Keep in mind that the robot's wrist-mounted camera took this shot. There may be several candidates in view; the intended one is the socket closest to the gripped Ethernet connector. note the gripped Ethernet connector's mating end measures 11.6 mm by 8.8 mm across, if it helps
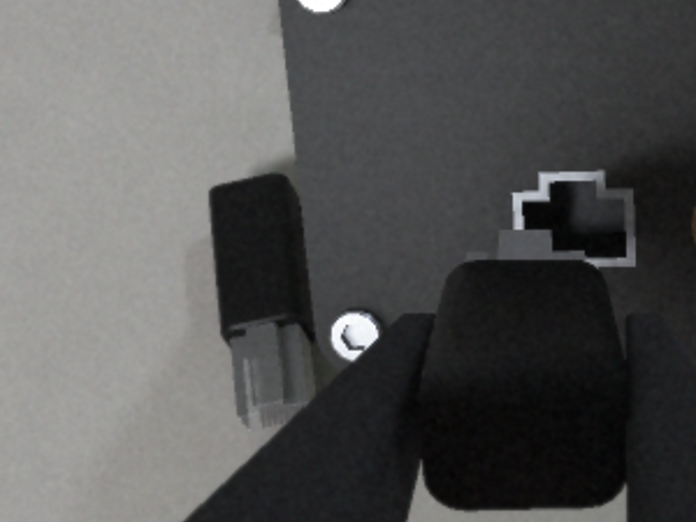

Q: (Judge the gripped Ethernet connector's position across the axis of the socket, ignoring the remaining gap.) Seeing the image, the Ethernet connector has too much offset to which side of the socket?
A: The left
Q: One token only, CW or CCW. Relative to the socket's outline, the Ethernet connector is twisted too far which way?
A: CW
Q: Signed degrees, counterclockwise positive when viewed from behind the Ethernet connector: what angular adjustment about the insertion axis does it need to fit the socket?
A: +3
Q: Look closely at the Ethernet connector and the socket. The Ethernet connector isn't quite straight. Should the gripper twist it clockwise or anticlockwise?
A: anticlockwise
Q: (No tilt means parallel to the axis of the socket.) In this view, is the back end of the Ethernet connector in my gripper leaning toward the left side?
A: No
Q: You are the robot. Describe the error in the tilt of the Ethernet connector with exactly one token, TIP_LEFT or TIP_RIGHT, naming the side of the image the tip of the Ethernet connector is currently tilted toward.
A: TIP_LEFT
